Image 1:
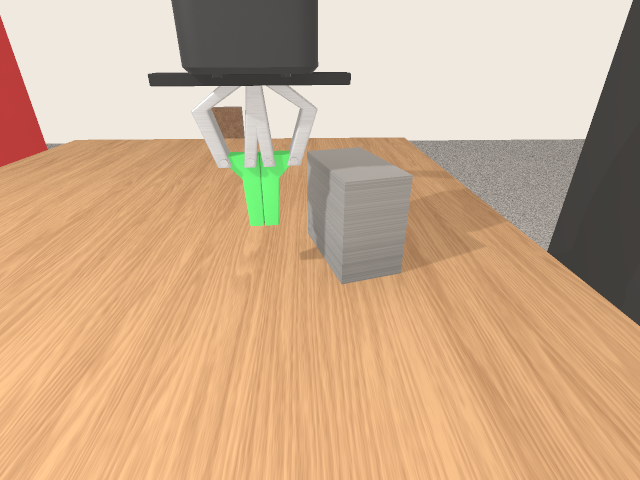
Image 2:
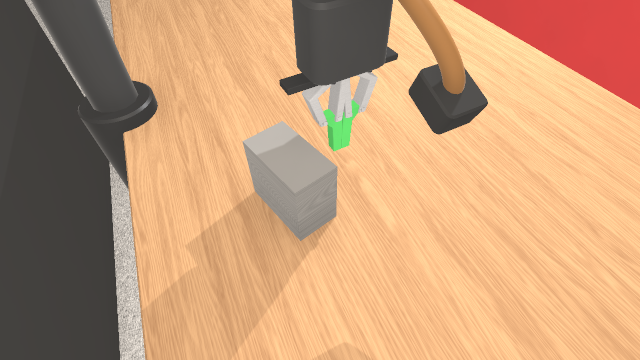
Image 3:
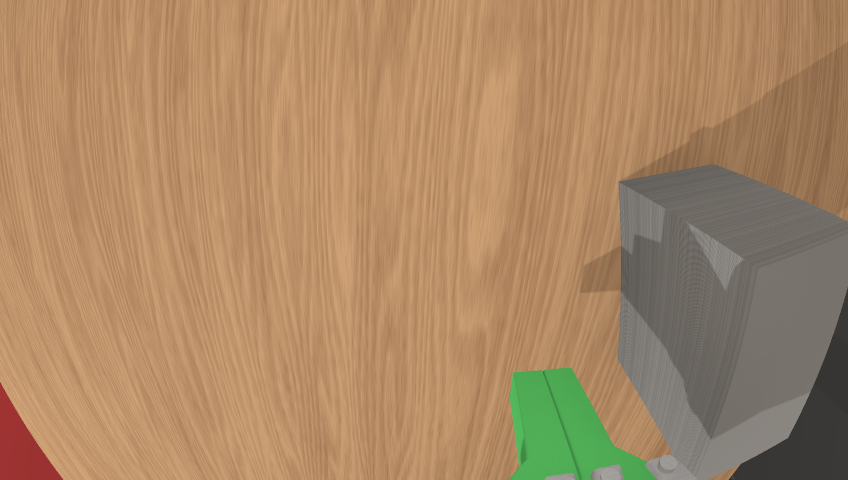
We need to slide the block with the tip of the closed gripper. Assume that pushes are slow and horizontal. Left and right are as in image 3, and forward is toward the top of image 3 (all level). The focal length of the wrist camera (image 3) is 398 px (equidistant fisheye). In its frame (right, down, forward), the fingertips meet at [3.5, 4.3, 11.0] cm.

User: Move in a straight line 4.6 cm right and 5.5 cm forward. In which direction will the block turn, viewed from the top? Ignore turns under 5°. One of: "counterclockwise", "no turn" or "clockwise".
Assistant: clockwise
